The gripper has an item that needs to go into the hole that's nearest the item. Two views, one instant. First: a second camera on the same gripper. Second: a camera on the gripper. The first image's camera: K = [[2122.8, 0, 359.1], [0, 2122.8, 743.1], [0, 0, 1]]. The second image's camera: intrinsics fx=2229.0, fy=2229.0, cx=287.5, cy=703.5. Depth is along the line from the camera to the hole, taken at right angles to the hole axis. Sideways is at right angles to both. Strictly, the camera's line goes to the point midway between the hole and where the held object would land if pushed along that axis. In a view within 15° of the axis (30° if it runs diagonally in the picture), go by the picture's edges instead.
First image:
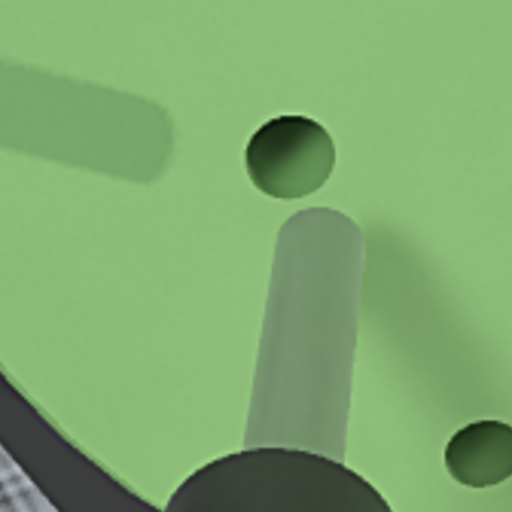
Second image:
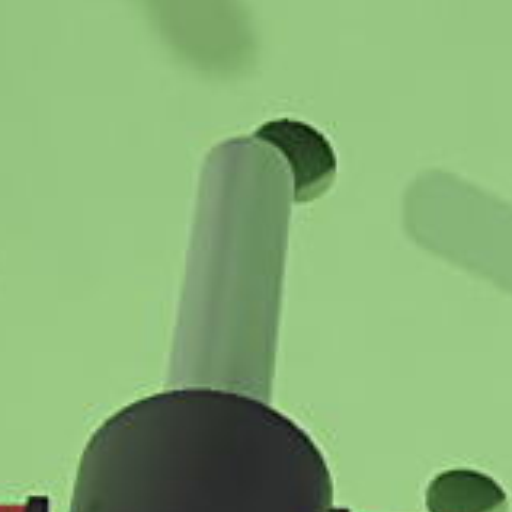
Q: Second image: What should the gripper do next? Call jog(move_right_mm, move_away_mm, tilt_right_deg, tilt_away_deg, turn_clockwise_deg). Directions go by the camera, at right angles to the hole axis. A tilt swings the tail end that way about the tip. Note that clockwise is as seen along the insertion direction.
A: jog(3.1, 3.3, -10, 4, 0)
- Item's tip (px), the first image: (320, 247)
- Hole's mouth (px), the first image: (290, 157)
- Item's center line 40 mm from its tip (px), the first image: (289, 484)
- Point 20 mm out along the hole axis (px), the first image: (312, 255)
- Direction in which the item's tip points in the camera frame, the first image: [0.05, -0.68, 0.73]
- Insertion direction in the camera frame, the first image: [-0.13, -0.67, 0.73]
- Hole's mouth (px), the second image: (290, 161)
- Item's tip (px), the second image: (246, 179)
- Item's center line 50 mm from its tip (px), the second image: (203, 501)
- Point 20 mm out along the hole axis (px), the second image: (240, 267)
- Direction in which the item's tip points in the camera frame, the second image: [0.05, -0.68, 0.73]
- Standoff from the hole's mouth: 11 mm
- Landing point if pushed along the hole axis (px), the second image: (275, 121)
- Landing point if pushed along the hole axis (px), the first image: (307, 193)
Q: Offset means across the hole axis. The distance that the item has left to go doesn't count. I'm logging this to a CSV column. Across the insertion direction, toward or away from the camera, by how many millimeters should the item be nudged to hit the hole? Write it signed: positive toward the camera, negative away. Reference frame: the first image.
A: 4
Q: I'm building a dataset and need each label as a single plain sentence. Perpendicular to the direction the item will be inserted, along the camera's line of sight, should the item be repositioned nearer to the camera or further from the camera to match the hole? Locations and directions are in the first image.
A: It should be repositioned nearer to the camera.
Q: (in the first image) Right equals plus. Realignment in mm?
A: -1 mm
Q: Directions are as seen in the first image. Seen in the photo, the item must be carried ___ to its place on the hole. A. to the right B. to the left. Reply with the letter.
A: B
